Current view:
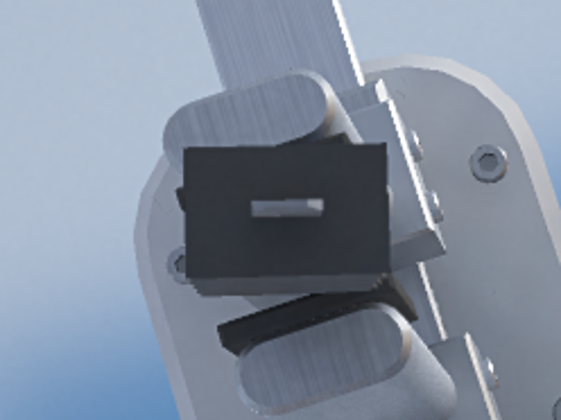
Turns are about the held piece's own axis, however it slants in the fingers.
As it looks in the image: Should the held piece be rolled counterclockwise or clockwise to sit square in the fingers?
Counterclockwise
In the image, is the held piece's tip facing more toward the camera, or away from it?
Toward
